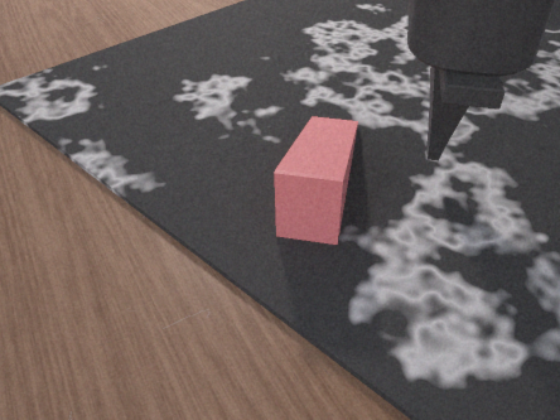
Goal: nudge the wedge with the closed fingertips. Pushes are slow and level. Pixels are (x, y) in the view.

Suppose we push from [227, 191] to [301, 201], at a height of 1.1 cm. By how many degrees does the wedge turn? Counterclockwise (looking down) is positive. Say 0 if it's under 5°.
15
